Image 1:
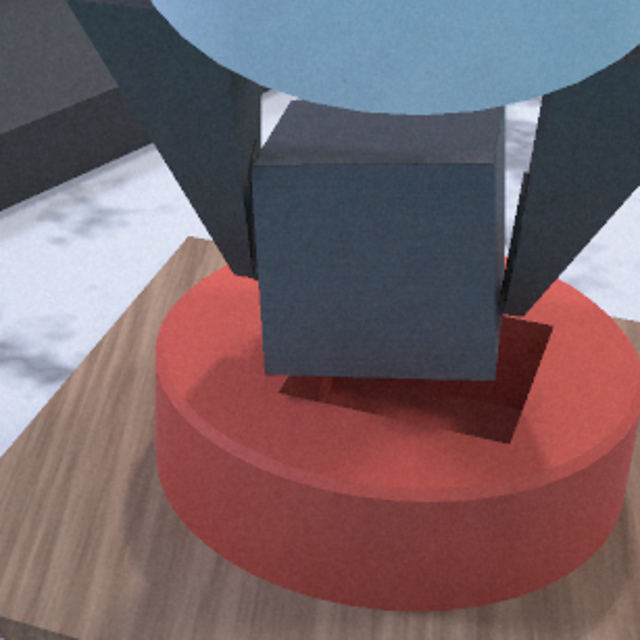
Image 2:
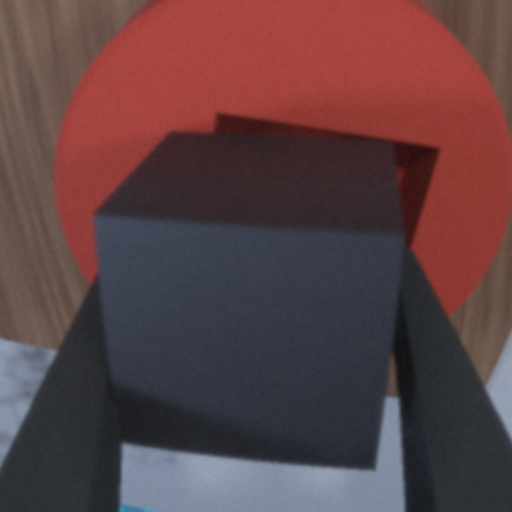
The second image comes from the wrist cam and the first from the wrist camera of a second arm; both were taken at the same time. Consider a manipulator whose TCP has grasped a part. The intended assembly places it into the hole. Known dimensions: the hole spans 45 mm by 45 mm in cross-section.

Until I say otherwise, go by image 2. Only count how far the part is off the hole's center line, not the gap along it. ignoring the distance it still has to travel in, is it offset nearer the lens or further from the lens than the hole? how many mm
nearer the lens, 0.9 mm
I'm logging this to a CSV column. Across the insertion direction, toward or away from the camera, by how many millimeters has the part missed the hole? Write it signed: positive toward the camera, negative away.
0.9
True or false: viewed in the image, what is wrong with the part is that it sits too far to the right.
False
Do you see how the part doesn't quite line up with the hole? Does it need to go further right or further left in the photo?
It needs to go further right.
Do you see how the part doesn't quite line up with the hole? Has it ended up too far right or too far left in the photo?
It's ended up too far left.
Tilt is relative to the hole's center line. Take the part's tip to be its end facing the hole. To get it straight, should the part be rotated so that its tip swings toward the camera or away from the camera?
Toward the camera
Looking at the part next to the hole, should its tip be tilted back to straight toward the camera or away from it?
Its tip should be tilted back toward the camera.
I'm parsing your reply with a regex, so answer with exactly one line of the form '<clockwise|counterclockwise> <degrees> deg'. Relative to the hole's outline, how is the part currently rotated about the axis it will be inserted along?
counterclockwise 9 deg
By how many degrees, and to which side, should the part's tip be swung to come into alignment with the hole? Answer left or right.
6 degrees, left
